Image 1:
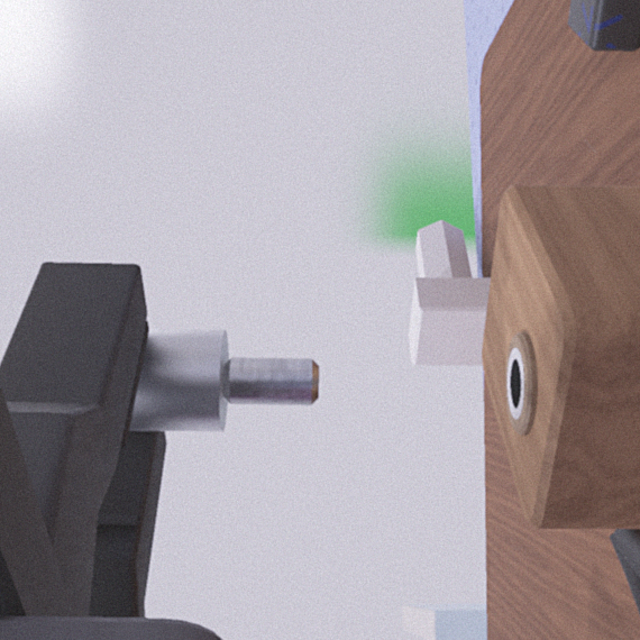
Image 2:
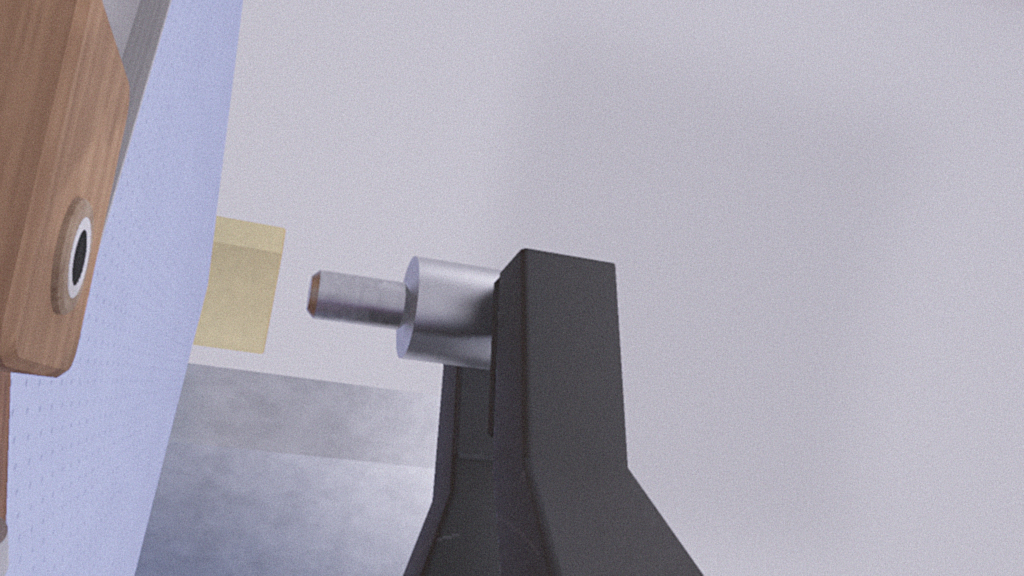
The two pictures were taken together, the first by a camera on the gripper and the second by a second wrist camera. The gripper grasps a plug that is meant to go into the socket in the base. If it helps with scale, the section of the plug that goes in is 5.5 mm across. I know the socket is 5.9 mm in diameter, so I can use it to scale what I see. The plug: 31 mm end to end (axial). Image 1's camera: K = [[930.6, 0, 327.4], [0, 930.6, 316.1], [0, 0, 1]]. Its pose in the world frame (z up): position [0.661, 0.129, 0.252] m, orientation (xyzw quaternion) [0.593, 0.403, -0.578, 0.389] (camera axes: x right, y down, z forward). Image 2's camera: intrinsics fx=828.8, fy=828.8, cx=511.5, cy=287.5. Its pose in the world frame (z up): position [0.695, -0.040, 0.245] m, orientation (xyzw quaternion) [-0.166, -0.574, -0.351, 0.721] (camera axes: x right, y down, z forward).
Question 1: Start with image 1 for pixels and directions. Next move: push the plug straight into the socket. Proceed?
Yes. It's lined up and straight, so guide it straight in.
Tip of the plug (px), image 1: (319, 382)
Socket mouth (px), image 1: (515, 383)
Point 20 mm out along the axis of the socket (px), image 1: (345, 382)
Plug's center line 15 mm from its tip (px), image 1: (189, 380)
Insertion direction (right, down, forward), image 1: [1.00, 0.01, 0.03]
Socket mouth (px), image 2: (79, 257)
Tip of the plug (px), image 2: (308, 293)
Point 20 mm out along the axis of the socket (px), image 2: (280, 289)
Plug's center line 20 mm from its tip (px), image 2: (482, 317)
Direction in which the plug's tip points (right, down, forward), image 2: [-0.94, -0.15, -0.29]
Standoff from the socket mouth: 23.1 mm
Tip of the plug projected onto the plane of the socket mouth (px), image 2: (79, 256)
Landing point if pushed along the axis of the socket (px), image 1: (515, 382)
